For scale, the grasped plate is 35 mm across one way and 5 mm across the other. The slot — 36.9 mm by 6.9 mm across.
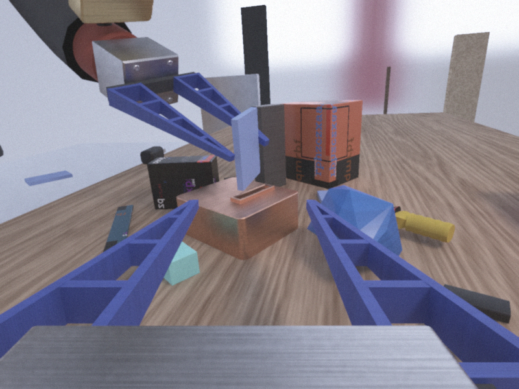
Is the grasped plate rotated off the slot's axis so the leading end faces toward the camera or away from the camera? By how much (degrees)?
Away, 9°

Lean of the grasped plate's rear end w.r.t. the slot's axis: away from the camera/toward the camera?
Toward

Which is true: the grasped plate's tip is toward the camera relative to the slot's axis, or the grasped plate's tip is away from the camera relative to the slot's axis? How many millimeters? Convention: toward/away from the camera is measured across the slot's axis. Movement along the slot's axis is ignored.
Hard to tell from this view: probably between 5.0 mm toward and 6.0 mm away. A closer look or another angle would help.

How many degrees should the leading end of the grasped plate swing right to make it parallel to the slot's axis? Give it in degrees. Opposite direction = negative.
0

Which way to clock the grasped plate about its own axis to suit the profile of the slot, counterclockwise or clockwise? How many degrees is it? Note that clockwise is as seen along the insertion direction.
Clockwise, 20°

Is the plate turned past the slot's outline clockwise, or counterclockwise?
counterclockwise

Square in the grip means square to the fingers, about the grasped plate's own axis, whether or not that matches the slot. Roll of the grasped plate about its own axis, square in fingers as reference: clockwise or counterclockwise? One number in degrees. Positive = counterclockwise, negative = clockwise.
20
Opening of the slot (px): (253, 191)
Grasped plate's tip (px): (249, 180)
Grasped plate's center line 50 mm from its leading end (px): (245, 120)
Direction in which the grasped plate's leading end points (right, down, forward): [0.05, 0.87, 0.49]
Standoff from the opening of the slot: 8.2 mm
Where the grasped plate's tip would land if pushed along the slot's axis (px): (250, 190)
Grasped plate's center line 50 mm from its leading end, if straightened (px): (245, 118)
